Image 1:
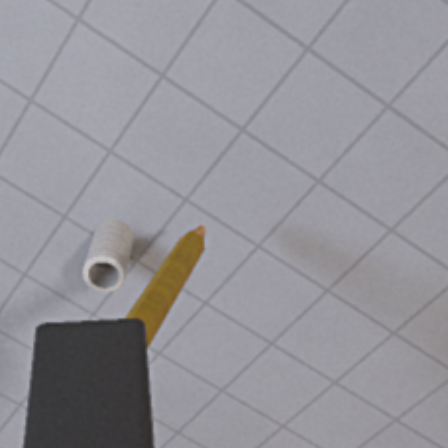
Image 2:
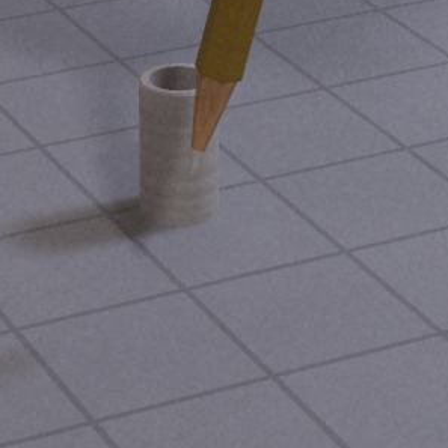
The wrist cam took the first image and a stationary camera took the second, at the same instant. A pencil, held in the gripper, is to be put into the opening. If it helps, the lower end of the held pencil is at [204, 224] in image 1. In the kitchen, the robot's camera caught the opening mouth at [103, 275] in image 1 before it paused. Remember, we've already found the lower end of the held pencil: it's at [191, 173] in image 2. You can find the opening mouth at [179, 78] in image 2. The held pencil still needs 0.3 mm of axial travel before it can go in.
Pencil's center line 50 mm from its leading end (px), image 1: [165, 286]
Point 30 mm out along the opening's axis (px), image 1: [89, 329]
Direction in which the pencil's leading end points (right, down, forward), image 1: [0.33, -0.38, 0.87]
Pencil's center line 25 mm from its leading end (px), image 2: [228, 33]
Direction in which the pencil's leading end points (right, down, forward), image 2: [-0.22, 0.93, 0.30]
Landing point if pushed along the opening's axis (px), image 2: [191, 174]
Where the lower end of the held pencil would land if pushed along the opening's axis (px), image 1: [204, 224]
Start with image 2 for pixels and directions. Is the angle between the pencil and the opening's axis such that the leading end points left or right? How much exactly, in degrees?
Left, 14 degrees
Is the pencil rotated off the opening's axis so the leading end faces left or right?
Left
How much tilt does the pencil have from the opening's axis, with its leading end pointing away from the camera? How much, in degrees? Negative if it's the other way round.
-4
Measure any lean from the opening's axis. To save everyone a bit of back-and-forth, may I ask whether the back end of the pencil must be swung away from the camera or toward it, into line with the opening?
Toward
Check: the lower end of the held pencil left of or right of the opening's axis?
Right
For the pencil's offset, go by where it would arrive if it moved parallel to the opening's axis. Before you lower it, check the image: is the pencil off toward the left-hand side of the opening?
No
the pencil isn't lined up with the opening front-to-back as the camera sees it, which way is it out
forward, toward the camera
